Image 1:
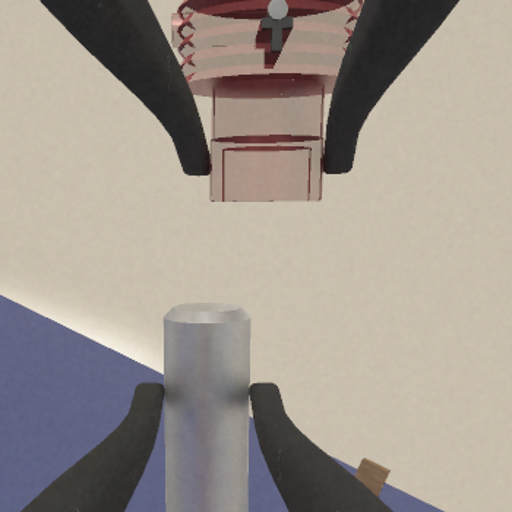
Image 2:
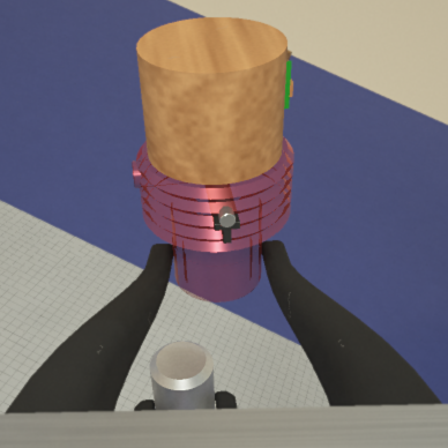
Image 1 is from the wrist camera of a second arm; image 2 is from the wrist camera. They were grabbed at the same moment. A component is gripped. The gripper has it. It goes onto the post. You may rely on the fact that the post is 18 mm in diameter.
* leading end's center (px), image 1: [265, 201]
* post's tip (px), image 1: [207, 307]
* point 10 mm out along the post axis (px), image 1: [207, 257]
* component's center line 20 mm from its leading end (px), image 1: [267, 100]
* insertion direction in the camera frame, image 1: [0.01, 0.97, 0.25]
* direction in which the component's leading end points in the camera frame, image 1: [0.01, 0.97, 0.25]
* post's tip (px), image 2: [181, 359]
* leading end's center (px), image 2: [218, 273]
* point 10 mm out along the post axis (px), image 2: [178, 335]
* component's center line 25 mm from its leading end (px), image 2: [216, 197]
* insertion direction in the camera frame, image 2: [0.04, 0.77, 0.64]
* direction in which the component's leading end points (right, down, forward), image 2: [0.04, 0.77, 0.64]
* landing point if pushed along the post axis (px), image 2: [219, 326]
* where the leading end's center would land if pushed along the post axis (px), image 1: [263, 300]

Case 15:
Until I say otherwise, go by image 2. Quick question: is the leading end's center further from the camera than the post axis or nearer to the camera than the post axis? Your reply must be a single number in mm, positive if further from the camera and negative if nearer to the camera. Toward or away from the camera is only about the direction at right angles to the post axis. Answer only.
11.9

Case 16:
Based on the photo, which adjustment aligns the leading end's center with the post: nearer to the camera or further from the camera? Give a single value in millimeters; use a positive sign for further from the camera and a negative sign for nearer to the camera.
-11.9

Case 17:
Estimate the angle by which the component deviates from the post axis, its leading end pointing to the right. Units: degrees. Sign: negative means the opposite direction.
0.0

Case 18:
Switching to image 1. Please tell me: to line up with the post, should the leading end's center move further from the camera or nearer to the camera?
nearer
